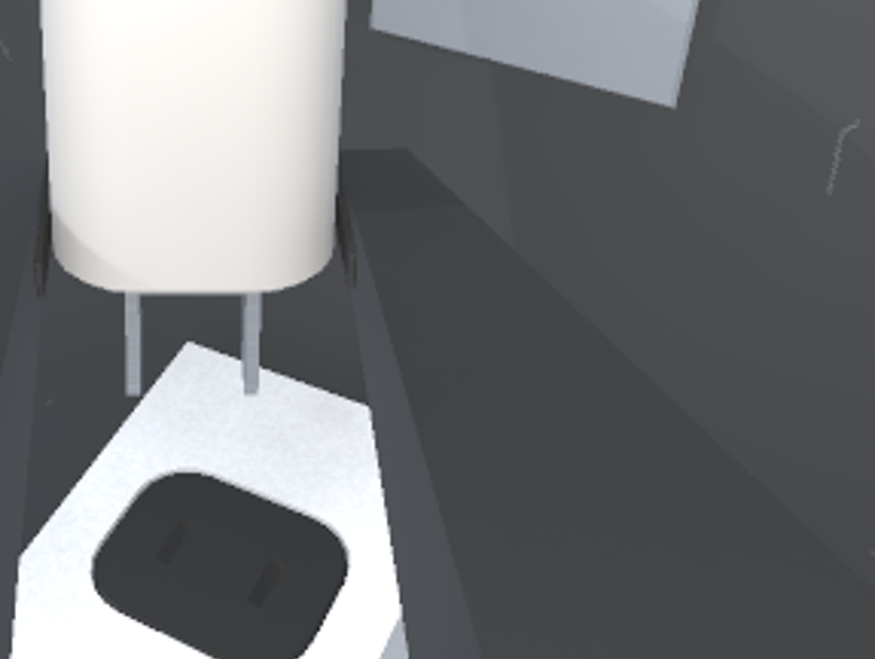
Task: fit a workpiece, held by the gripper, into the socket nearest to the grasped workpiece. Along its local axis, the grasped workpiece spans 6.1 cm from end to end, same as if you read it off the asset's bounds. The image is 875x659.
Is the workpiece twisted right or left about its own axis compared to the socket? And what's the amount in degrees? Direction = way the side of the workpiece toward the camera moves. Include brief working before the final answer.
Across its tip, its midline runs from (128, 379) to (256, 379)
Matched to the socket, that would run from (137, 358) to (249, 400)
So it's rolled about 30° right
=> 30° right
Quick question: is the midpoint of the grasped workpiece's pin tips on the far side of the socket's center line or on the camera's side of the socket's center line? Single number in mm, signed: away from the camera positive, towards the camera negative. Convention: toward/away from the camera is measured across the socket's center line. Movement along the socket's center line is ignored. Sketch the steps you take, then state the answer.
Tip at (192, 379), socket at (219, 561)
Gap along the axis ≈ 31.1 mm
Pushed straight in, it lands at (206, 564)
Its miss has a component of 1.8 px towards the camera
Scale that way ≈ 6.92 px/mm
Offset = 1.8 / 6.92 = 0.3 mm
=> -0.3
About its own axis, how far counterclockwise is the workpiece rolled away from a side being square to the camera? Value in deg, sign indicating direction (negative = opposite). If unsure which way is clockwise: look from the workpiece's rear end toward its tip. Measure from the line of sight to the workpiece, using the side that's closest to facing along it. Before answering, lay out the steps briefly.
Across its tip, its midline runs from (128, 379) to (256, 379)
Square to the camera, that would run from (128, 378) to (256, 379)
So it's rolled about 1° counterclockwise
=> 1
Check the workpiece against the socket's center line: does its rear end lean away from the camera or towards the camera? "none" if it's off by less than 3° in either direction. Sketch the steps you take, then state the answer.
If it were straight, the workpiece would be seen about 45° from end-on
It's seen about 52° from end-on
Its rear end leans 52 - 45 = 7° away from the camera, so its tip points towards the camera
=> away
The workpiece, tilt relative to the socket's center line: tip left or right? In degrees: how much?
4° left
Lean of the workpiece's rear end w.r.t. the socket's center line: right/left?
right
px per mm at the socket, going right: 8.1
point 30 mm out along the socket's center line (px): (206, 383)
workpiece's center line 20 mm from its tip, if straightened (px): (180, 237)
